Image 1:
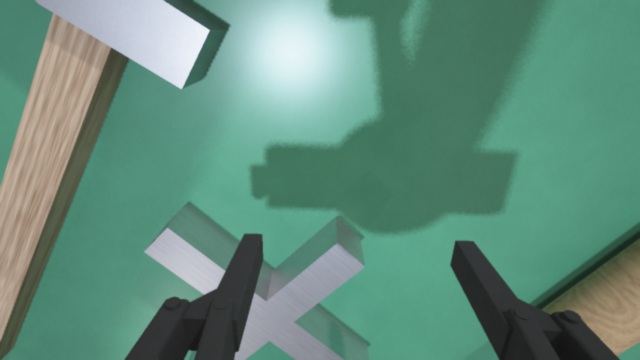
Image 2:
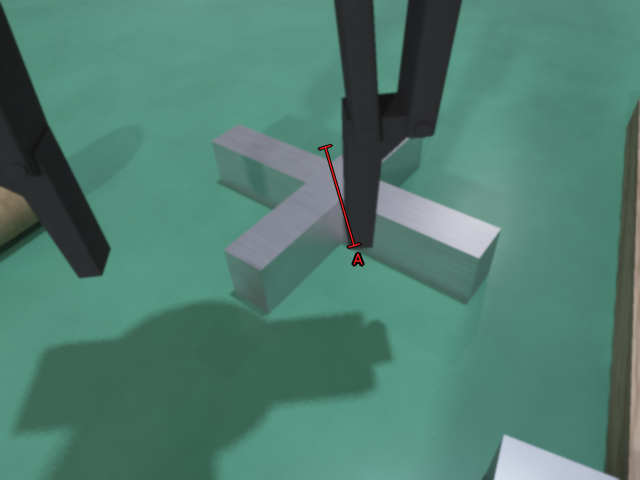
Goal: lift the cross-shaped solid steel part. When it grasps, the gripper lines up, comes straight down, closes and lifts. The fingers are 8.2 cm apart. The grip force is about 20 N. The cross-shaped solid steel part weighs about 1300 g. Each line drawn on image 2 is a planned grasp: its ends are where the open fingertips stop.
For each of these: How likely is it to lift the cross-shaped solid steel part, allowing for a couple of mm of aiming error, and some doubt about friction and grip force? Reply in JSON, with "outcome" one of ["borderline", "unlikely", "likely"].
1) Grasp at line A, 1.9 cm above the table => {"outcome": "likely"}
